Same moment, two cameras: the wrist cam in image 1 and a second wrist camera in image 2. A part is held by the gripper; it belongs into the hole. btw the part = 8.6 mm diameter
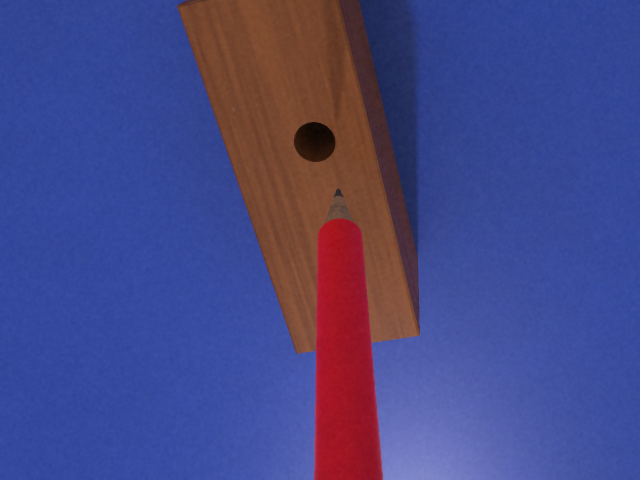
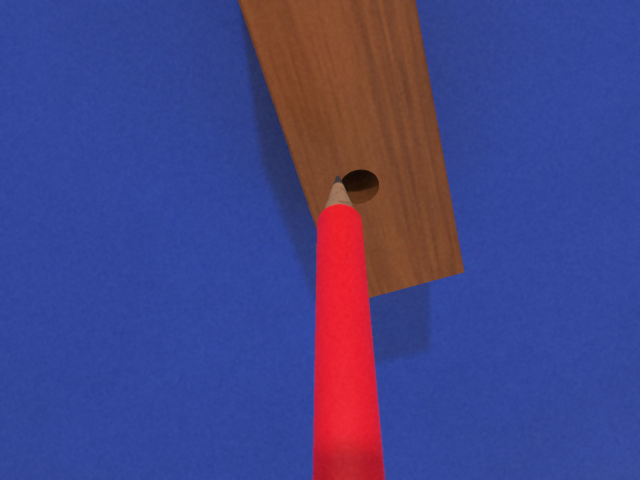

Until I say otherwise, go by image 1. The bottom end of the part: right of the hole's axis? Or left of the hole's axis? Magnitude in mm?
8 mm right
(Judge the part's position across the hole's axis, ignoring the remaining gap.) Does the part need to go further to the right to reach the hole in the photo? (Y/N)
N
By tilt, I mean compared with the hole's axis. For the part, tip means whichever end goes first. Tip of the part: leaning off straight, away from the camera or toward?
Toward
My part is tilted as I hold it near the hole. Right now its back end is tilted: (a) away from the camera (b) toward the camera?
a
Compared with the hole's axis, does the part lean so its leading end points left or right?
left
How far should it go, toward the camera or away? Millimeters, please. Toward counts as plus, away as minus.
+6 mm
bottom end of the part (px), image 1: (338, 190)
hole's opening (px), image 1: (314, 142)
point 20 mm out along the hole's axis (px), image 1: (302, 177)
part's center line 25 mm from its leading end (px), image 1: (340, 254)
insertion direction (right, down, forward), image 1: [0.11, -0.47, 0.87]
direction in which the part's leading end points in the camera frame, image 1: [0.01, -0.54, 0.84]
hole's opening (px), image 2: (359, 186)
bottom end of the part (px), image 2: (337, 177)
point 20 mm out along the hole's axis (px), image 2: (373, 238)
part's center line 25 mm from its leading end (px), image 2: (340, 240)
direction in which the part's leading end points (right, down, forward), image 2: [0.01, -0.54, 0.84]
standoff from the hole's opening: 8 mm
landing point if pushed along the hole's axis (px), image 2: (333, 158)
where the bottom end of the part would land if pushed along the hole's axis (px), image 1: (341, 176)
